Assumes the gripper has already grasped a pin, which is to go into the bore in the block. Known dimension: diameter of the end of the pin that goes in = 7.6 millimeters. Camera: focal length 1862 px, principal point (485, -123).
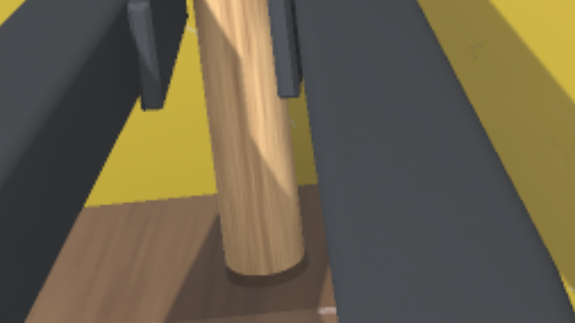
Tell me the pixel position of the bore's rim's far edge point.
(264, 245)
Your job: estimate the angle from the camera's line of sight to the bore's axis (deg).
62
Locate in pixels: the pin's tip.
(265, 255)
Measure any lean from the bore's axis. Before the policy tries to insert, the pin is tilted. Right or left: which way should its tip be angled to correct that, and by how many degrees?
Right, 2 degrees
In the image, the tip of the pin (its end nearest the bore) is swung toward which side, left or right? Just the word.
left
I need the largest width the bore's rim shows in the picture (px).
87
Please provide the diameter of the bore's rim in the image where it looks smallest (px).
41
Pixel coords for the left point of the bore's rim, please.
(224, 273)
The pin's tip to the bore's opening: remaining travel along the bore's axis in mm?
1 mm
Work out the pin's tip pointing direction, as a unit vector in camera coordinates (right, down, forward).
[0.07, 0.95, 0.30]
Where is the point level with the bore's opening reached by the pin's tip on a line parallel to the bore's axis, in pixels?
(267, 267)
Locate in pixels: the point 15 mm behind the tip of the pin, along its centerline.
(248, 112)
